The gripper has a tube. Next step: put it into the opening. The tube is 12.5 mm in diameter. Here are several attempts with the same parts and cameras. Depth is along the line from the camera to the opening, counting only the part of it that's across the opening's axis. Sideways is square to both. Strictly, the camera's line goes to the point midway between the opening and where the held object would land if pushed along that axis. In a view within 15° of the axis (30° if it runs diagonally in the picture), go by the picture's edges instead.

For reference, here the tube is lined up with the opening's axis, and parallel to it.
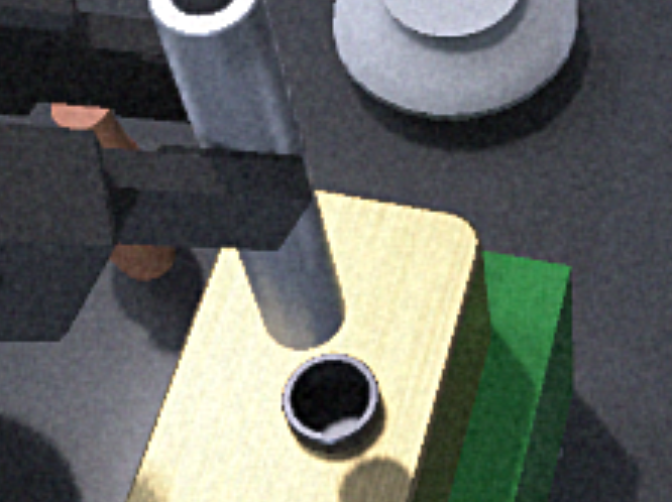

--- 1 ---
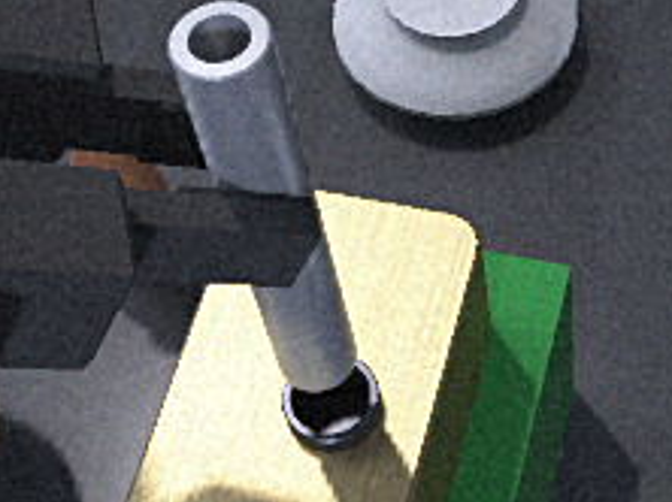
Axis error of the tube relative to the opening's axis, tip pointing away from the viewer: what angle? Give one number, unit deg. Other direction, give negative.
-3.2
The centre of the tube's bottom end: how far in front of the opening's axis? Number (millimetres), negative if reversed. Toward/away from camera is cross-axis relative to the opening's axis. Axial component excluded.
0
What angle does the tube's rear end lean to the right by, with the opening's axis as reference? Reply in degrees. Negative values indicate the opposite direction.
0.0
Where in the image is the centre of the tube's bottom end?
[317, 355]
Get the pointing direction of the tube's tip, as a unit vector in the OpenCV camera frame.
[0.03, 0.58, 0.81]

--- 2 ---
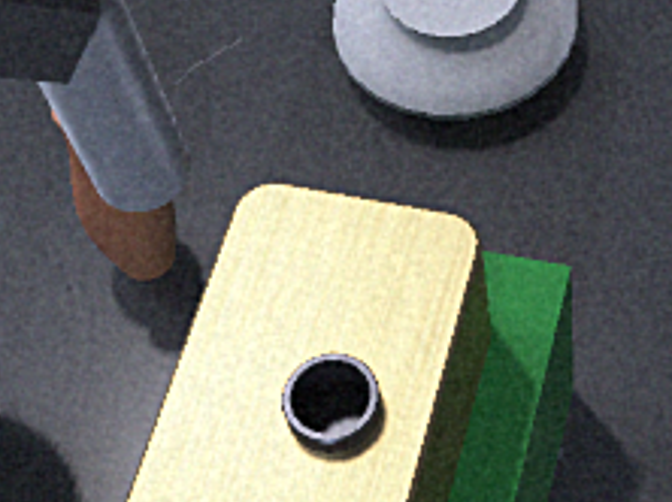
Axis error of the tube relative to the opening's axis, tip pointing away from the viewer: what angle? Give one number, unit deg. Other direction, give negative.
2.9
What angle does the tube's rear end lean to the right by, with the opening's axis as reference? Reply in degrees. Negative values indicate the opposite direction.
-1.5
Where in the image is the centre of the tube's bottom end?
[142, 168]
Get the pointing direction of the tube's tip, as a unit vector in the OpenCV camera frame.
[0.02, 0.49, 0.87]

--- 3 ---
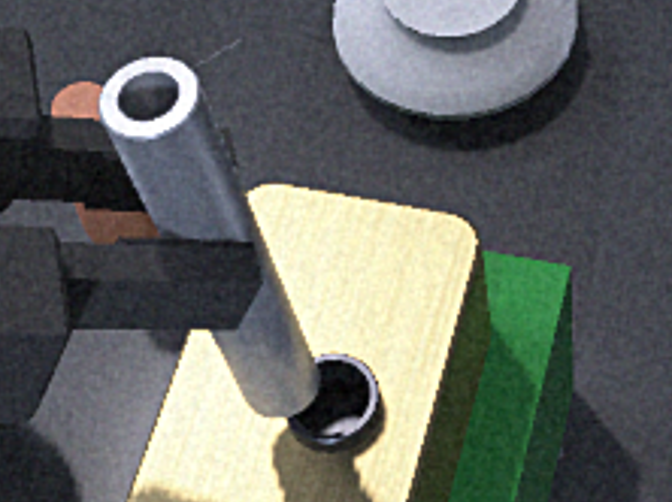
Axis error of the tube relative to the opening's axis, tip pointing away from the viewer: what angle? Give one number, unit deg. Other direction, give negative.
-2.3
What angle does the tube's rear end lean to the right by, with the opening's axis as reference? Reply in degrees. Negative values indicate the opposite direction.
-2.4
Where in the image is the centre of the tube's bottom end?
[281, 382]
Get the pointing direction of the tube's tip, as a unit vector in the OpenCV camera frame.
[0.07, 0.56, 0.83]

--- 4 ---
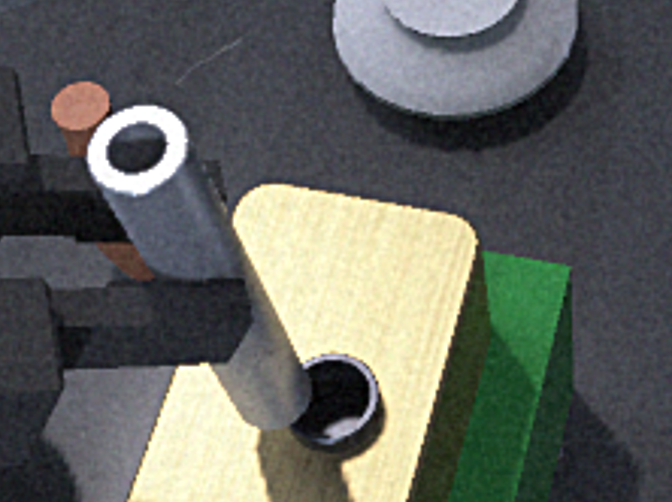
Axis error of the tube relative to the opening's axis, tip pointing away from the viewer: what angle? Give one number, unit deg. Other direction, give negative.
1.2
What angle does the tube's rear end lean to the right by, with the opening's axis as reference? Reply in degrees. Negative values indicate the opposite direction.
-3.5
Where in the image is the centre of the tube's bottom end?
[272, 393]
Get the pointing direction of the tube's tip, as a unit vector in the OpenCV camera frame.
[0.06, 0.50, 0.86]

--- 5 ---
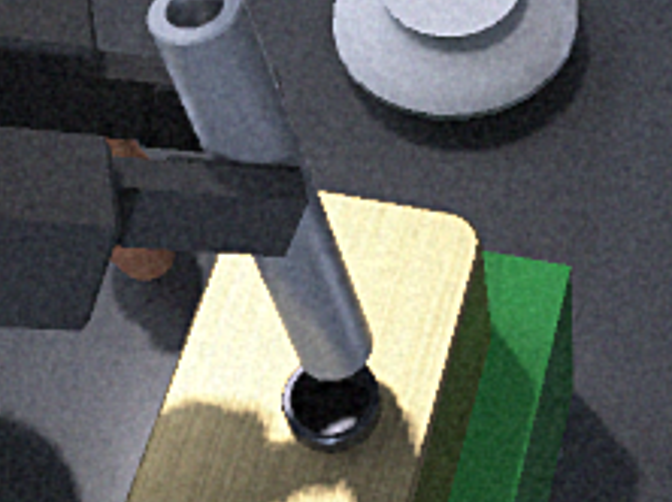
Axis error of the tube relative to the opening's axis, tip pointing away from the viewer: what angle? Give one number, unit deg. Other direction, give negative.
-9.3
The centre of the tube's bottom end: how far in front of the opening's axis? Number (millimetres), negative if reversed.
-4
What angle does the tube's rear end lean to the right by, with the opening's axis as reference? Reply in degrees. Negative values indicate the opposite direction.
-3.8
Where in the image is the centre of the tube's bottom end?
[335, 347]
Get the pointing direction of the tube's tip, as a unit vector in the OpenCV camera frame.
[0.13, 0.64, 0.76]
